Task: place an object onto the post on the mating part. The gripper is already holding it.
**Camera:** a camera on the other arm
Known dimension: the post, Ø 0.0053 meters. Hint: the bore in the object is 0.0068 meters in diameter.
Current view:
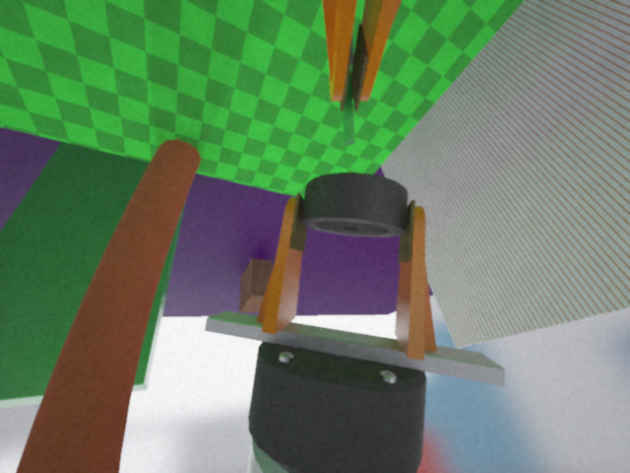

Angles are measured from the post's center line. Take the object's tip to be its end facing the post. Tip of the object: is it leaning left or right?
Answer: Right.

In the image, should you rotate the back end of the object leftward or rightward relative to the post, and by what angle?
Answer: Rightward, 9°

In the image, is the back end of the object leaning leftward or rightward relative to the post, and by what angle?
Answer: Leftward, 9°

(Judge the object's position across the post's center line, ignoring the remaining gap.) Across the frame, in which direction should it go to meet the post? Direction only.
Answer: left

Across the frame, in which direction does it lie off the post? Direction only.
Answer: right
